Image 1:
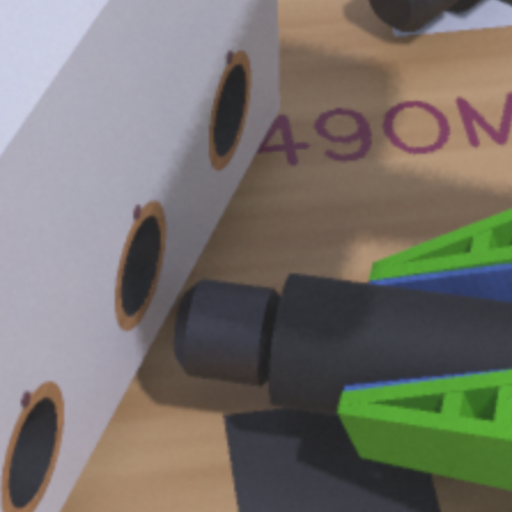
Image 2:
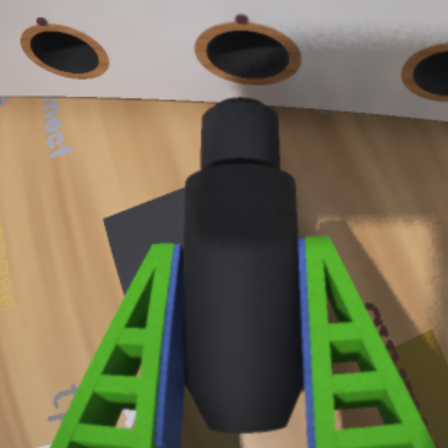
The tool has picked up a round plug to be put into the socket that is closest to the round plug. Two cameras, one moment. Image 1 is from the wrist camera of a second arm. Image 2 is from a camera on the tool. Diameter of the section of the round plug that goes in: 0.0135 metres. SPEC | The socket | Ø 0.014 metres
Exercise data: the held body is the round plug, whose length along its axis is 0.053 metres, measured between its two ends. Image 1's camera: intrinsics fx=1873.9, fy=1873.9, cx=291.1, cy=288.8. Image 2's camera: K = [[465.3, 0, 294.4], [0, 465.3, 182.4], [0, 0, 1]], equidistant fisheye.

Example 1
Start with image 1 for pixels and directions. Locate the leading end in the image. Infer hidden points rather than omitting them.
(181, 325)

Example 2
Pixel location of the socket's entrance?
(140, 265)

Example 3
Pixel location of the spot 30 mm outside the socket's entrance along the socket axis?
(353, 315)

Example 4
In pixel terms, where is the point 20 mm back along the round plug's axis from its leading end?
(325, 345)

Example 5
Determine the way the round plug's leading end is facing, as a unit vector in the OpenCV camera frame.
[-0.98, -0.13, 0.14]

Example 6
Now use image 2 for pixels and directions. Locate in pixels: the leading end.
(240, 110)

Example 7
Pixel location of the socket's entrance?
(247, 56)

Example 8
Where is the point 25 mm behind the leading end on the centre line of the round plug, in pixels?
(241, 250)

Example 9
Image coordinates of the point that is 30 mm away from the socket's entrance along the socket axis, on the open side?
(220, 231)

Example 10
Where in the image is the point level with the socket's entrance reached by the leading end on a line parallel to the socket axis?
(244, 82)

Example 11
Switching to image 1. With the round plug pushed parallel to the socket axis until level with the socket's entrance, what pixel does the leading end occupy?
(141, 315)

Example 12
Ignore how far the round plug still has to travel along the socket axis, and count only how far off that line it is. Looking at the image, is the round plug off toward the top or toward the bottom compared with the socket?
It's off toward the bottom of the image.

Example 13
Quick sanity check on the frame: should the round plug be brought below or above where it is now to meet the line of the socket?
Above

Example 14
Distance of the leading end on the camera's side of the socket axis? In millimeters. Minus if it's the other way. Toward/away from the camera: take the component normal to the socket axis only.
-5.2

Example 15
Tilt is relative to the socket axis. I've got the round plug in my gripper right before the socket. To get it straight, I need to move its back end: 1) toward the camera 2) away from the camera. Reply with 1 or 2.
1

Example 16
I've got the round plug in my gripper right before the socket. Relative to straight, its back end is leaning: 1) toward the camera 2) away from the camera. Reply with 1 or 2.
2

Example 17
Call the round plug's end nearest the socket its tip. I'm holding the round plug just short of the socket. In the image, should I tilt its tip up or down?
Up

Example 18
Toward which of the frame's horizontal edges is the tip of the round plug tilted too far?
Toward the bottom edge

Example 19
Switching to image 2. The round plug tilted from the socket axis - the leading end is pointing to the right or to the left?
Left
